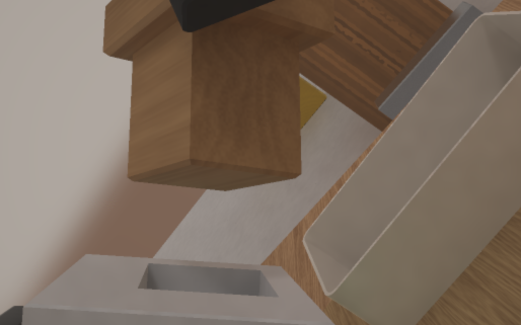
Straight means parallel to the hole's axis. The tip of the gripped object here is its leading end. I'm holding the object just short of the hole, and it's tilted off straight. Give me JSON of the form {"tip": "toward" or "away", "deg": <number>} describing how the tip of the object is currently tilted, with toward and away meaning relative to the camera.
{"tip": "toward", "deg": 10.1}
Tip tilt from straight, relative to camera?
10.1° toward the camera.
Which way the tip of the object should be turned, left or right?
It should be turned to the left.
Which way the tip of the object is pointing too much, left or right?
It points too much to the right.
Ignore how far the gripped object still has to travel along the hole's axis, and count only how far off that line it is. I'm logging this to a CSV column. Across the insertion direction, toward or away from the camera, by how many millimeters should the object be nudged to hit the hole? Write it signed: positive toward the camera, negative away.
-4
